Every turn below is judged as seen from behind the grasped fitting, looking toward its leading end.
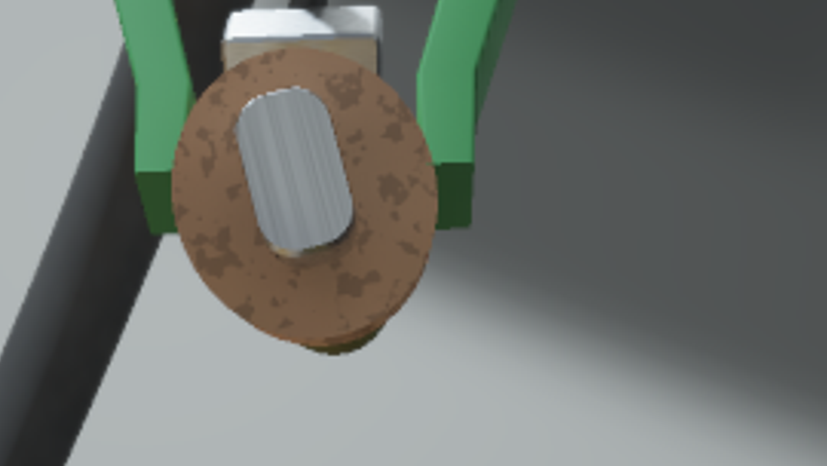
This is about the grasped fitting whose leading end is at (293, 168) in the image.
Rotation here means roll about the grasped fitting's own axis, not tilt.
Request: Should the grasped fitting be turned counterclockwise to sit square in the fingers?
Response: Yes

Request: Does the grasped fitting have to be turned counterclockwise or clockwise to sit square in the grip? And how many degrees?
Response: Counterclockwise, 13°
